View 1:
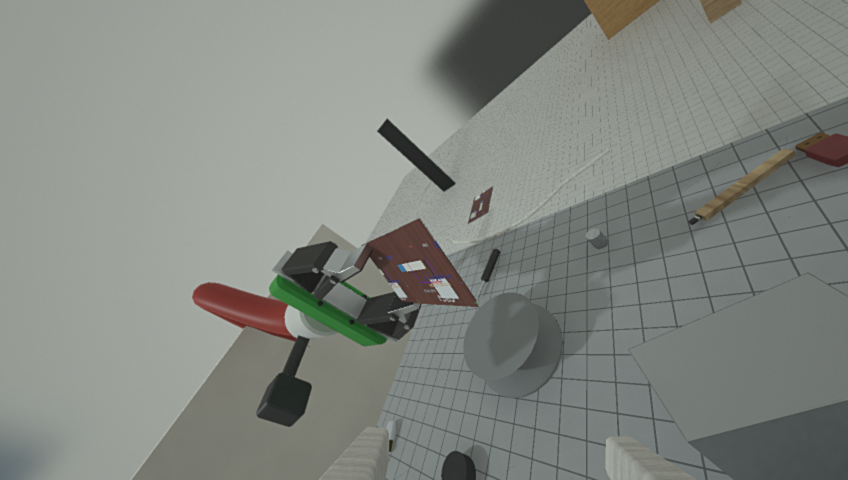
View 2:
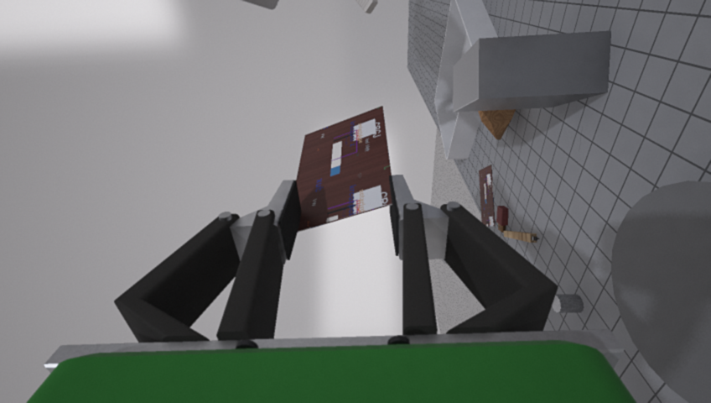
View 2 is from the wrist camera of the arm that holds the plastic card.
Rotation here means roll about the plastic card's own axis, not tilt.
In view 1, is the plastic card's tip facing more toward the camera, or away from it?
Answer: toward
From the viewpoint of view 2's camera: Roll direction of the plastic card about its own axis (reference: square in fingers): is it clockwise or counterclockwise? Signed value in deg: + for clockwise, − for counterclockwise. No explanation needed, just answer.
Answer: -19
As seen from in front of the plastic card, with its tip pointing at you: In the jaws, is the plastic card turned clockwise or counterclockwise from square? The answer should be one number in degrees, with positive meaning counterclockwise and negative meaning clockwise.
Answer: -19
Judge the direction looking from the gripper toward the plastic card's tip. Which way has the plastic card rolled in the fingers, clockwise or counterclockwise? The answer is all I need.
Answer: counterclockwise
